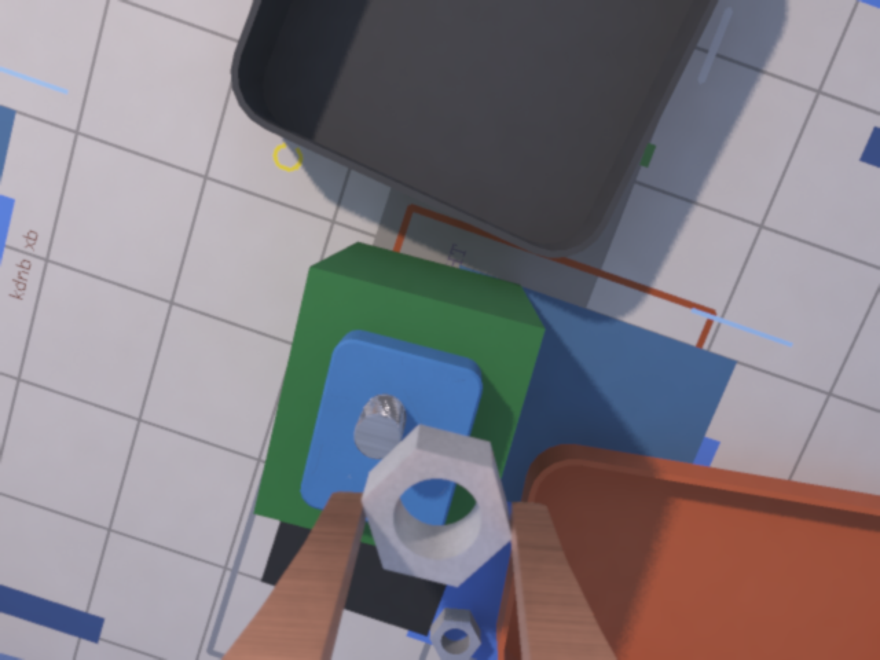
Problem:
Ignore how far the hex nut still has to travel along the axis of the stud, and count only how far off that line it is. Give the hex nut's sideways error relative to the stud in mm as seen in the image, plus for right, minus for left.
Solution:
+13.7 mm

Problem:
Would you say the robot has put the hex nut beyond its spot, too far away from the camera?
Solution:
No

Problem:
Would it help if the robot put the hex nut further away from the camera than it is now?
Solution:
Yes

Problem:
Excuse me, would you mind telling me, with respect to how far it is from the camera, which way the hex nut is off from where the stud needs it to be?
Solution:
Too near the camera
